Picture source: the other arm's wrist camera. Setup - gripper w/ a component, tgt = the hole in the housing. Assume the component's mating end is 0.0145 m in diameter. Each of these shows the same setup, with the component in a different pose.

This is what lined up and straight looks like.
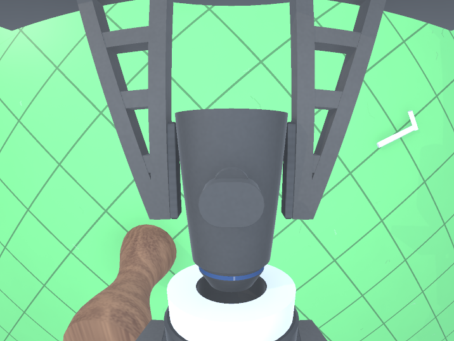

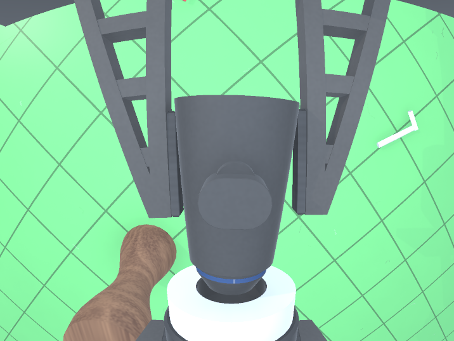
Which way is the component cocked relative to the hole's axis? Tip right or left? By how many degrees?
2° left

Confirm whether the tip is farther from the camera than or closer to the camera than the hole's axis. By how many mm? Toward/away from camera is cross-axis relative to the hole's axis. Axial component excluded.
4.3 mm closer

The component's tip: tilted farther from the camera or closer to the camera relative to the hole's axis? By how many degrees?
2° farther

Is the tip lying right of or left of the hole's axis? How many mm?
0.2 mm left

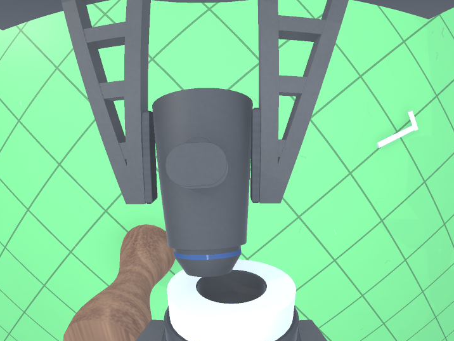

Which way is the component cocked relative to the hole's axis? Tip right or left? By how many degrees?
2° right

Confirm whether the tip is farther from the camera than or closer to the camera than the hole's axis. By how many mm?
1.0 mm closer

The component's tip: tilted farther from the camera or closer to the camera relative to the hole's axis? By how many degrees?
13° closer

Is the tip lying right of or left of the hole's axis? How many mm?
5.1 mm left

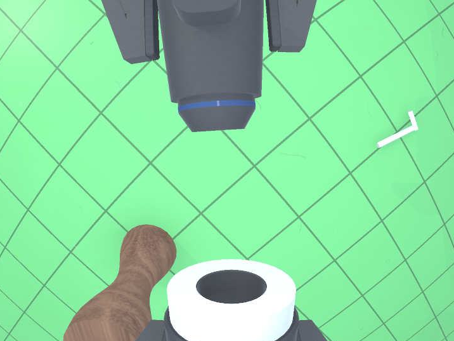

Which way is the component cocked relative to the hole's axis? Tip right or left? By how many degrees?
3° right

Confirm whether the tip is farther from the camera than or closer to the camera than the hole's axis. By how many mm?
2.9 mm closer

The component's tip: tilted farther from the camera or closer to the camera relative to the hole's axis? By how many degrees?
0°

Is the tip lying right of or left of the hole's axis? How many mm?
2.6 mm left
